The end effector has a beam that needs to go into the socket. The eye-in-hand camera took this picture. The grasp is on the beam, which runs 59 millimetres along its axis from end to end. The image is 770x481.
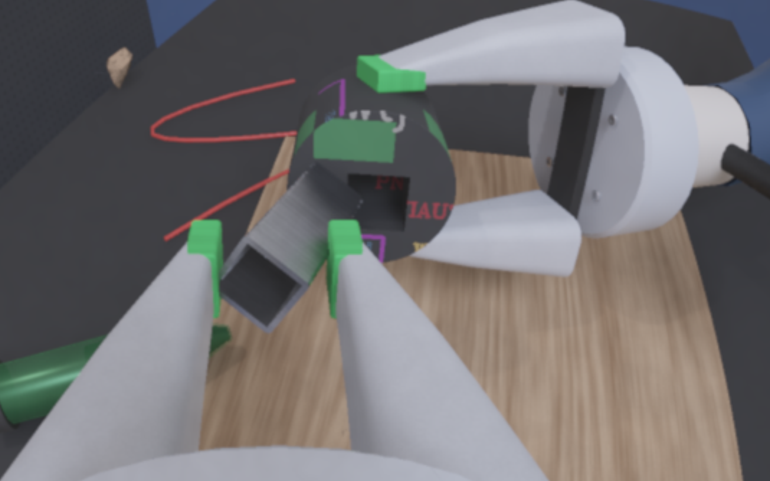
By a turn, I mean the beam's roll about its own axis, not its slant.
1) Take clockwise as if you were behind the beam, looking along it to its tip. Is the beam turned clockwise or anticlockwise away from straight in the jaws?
Clockwise

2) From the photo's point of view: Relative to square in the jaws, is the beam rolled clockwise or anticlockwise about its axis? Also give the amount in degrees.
33° clockwise

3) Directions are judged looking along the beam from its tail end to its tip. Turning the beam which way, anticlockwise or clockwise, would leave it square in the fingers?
Anticlockwise
